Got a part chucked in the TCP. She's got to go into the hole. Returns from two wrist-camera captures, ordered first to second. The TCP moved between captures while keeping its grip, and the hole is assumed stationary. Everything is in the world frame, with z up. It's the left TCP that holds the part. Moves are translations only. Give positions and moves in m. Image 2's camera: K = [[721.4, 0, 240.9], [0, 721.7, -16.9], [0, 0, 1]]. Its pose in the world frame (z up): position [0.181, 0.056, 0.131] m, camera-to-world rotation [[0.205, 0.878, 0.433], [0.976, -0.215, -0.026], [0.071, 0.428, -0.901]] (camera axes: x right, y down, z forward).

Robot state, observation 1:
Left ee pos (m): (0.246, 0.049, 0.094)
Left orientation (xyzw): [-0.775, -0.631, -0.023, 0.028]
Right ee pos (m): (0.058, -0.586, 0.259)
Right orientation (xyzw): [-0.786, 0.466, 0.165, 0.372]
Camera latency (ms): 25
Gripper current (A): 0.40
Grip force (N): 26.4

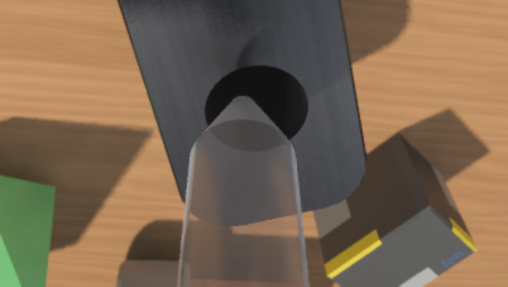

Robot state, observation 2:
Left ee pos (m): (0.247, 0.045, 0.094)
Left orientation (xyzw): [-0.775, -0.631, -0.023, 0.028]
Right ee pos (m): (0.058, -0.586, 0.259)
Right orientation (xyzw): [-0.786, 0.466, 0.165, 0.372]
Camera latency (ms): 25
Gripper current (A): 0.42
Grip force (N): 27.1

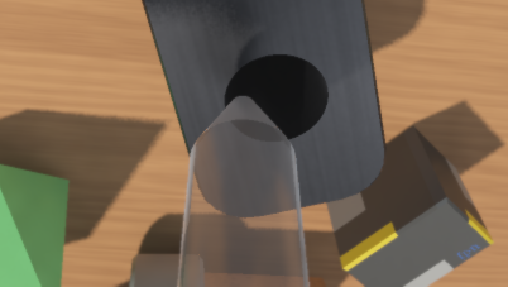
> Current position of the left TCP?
(0.247, 0.045, 0.094)

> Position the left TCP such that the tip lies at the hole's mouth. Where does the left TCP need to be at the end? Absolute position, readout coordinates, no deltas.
(0.250, 0.050, 0.090)

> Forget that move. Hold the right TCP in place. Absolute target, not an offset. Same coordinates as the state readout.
(0.058, -0.586, 0.259)
